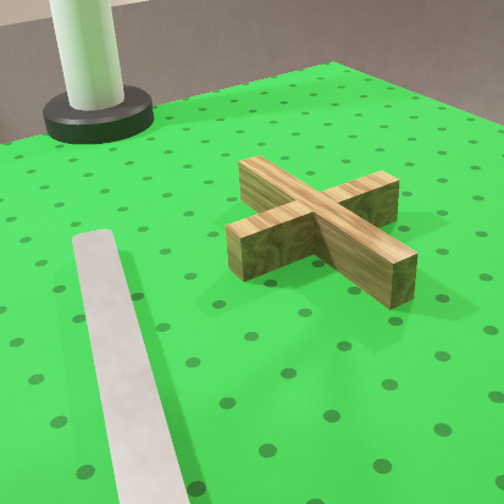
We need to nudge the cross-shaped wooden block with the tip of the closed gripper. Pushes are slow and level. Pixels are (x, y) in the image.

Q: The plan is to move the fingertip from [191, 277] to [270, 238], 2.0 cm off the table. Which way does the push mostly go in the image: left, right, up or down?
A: right

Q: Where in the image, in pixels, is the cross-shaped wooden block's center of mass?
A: [316, 223]

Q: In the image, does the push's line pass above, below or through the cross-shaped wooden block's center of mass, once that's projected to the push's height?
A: Through it

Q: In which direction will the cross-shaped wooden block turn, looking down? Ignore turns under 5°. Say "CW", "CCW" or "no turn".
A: no turn
